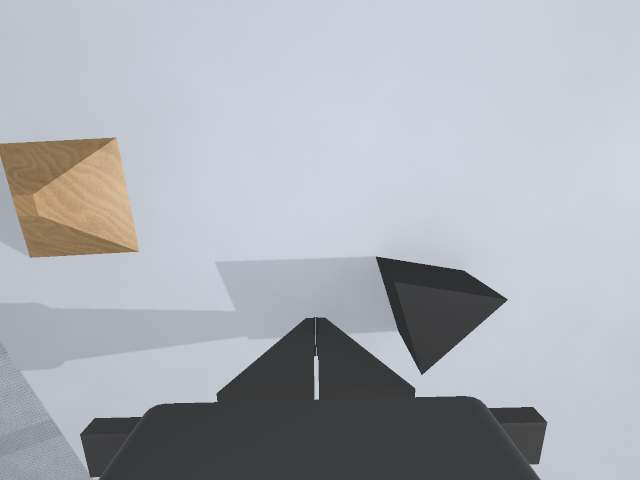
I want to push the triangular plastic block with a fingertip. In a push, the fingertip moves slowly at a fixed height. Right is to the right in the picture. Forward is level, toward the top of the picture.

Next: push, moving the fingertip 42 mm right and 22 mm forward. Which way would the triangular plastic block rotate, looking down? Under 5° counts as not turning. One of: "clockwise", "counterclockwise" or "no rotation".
clockwise
